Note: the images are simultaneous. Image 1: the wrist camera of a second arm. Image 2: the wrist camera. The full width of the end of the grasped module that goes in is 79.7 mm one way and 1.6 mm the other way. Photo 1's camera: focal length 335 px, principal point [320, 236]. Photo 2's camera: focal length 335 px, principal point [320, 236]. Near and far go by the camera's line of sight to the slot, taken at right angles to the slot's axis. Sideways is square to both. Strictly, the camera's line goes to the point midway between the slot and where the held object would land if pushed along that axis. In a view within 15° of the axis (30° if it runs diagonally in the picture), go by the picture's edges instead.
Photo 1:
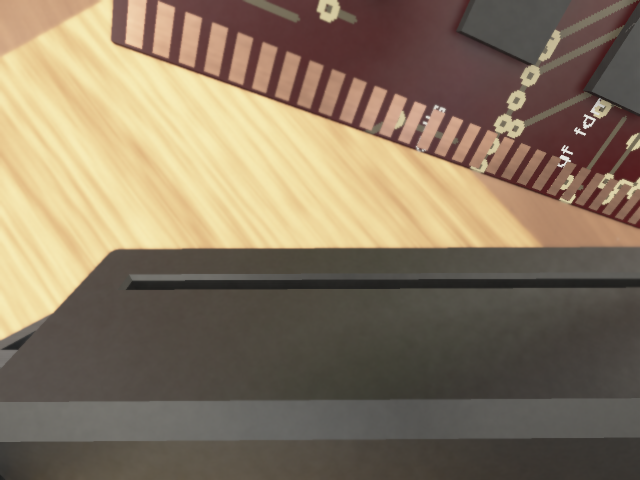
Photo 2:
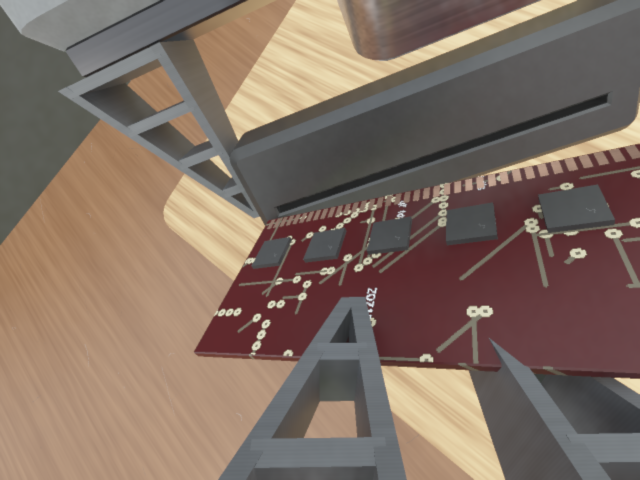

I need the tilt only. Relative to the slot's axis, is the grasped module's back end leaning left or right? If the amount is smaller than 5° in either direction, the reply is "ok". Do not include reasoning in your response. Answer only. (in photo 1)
Right
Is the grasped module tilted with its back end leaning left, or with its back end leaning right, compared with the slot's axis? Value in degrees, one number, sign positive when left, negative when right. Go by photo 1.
-14
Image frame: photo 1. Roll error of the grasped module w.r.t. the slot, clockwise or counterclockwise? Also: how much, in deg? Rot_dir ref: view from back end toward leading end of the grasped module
4° counterclockwise
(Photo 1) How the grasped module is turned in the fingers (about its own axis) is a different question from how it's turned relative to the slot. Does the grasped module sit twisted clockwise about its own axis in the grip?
No
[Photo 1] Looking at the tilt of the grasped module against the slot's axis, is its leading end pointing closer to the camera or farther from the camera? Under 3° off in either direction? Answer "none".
Closer
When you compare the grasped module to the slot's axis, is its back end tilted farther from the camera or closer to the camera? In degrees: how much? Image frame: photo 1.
14° farther
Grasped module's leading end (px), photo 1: [515, 185]
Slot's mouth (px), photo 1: [437, 280]
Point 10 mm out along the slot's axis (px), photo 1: [453, 212]
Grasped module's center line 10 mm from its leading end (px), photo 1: [575, 89]
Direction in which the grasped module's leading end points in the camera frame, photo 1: [-0.33, 0.85, 0.42]
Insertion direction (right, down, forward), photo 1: [0.00, 0.85, 0.53]
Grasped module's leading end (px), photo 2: [417, 192]
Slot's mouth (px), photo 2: [428, 160]
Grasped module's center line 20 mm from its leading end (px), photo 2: [409, 261]
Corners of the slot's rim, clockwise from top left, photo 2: [281, 206], [602, 96], [601, 105], [284, 212]
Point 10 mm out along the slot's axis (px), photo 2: [440, 177]
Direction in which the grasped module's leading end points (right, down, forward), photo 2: [0.27, -0.69, 0.67]
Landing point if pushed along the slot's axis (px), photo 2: [404, 167]
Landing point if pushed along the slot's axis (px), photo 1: [483, 281]
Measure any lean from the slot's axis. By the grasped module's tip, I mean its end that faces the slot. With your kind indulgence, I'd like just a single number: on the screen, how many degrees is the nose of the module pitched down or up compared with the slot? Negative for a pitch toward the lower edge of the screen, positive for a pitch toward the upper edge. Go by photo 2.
+11°
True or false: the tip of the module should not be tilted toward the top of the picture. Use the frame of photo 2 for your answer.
True
